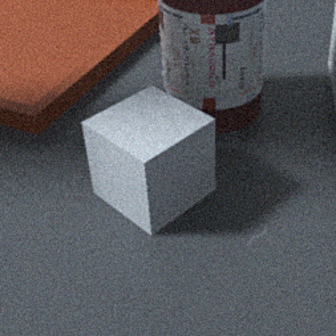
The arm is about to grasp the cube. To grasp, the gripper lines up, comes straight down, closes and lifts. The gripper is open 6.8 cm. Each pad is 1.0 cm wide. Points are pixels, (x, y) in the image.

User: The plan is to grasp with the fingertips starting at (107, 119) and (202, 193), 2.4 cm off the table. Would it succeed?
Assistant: Yes.
